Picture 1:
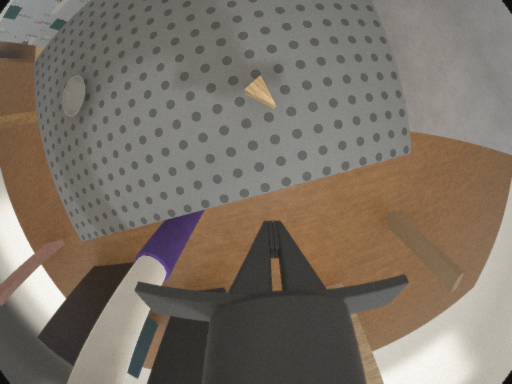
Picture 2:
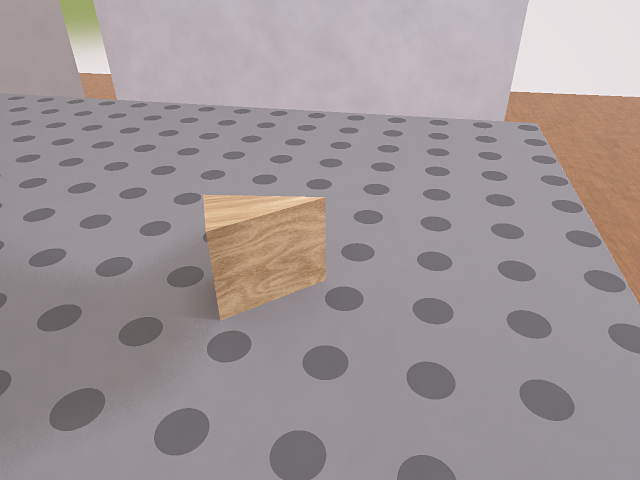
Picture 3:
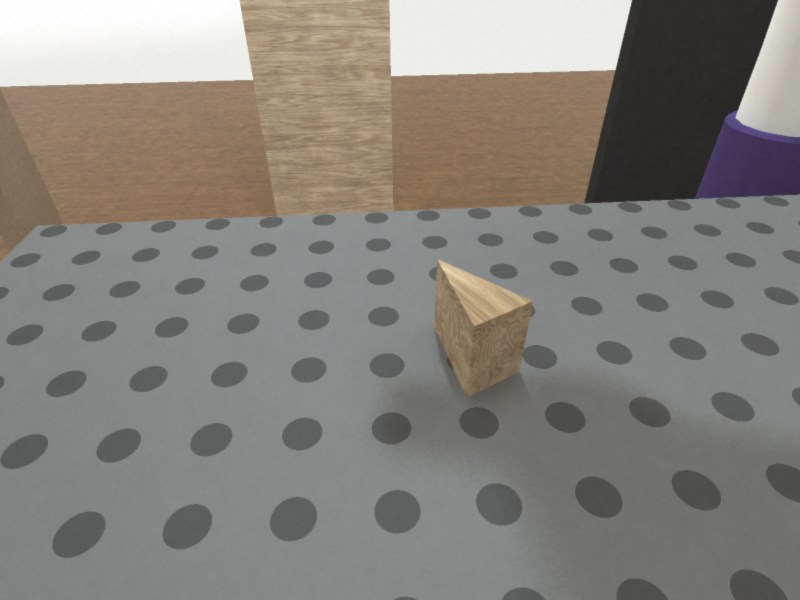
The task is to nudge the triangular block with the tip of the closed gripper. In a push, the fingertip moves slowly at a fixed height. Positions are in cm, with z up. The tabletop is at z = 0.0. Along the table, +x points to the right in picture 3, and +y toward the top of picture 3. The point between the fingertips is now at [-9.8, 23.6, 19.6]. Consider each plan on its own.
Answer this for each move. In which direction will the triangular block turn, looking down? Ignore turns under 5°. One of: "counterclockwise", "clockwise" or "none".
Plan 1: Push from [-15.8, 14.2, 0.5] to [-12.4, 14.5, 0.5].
clockwise
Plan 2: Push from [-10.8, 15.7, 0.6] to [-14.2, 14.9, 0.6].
counterclockwise
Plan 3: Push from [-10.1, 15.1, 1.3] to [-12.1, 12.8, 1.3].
counterclockwise
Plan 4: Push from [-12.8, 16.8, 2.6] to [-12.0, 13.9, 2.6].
counterclockwise
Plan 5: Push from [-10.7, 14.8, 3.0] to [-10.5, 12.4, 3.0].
clockwise
